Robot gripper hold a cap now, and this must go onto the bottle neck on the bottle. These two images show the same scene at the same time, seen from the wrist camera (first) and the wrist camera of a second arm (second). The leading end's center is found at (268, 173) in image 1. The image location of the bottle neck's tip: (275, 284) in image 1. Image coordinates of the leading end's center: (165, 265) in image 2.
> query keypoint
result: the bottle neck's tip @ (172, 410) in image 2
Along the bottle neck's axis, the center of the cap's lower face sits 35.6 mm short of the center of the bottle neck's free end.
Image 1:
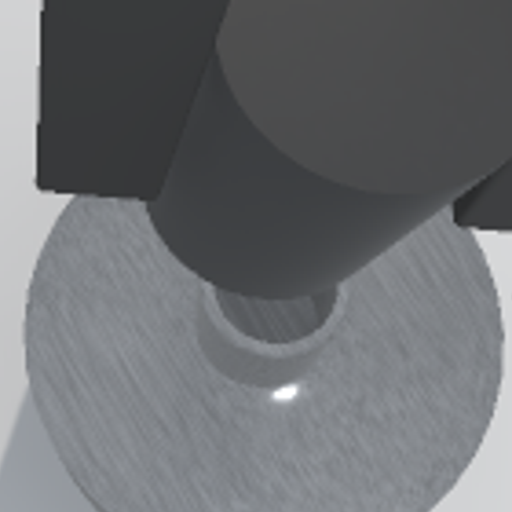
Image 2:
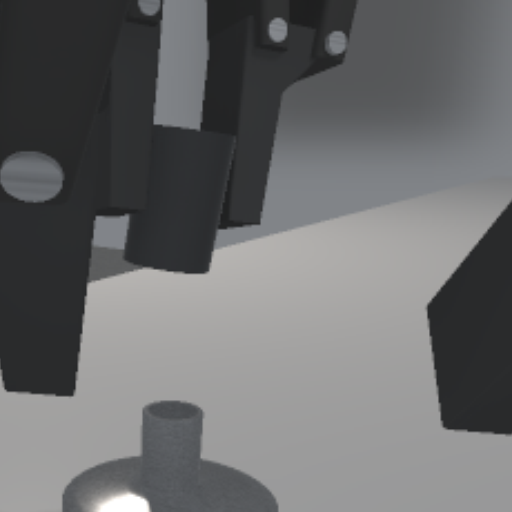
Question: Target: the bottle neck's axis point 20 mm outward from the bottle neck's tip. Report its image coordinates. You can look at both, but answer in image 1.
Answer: (295, 231)

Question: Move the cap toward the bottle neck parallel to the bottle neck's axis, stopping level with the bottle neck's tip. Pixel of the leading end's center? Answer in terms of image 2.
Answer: (159, 412)

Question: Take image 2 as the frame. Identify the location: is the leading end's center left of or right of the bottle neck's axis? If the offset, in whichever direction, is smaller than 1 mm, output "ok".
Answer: Left

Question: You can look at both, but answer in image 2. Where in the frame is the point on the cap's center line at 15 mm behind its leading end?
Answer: (178, 197)

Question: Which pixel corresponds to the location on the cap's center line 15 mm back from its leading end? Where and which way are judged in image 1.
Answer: (322, 107)

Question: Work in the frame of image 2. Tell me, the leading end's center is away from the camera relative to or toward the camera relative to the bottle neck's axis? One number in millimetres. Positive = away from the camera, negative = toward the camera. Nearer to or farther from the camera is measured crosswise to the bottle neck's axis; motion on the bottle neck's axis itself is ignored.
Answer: -1.5

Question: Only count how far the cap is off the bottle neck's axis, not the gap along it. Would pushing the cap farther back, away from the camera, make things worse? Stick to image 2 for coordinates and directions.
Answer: No

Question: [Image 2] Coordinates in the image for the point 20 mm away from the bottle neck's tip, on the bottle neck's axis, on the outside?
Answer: (176, 331)

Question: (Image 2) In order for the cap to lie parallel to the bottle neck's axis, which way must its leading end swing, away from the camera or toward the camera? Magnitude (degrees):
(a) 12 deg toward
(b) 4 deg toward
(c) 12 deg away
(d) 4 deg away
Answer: d

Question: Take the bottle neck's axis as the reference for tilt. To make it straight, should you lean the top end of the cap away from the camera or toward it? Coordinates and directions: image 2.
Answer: toward

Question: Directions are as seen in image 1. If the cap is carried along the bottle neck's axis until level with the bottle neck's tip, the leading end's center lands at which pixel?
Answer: (239, 281)

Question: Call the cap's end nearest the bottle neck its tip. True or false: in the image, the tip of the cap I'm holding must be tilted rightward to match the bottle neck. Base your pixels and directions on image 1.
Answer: True

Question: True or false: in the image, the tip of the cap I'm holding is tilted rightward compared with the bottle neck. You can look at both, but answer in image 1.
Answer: False

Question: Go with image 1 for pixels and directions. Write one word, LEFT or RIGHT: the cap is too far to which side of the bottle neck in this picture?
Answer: LEFT
